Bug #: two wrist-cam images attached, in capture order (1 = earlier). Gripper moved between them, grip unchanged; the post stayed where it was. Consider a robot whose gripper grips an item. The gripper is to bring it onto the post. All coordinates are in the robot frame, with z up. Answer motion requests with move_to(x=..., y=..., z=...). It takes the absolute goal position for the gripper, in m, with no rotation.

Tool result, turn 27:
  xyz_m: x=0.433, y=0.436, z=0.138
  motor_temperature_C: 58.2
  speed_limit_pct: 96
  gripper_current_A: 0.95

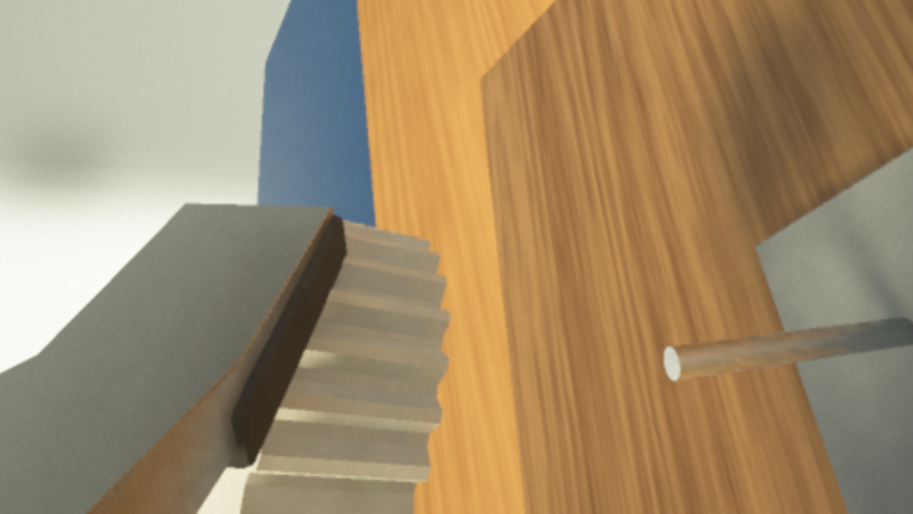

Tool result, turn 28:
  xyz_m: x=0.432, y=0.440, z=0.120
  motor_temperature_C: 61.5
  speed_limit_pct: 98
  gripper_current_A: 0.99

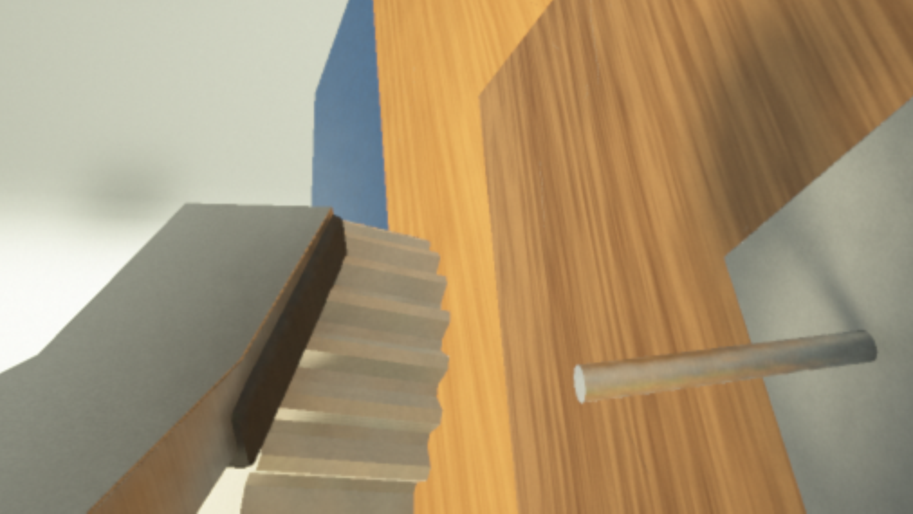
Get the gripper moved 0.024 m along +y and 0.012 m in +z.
move_to(x=0.432, y=0.464, z=0.132)
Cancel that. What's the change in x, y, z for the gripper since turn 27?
x=-0.001, y=0.004, z=-0.018
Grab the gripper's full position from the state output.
x=0.432, y=0.440, z=0.120
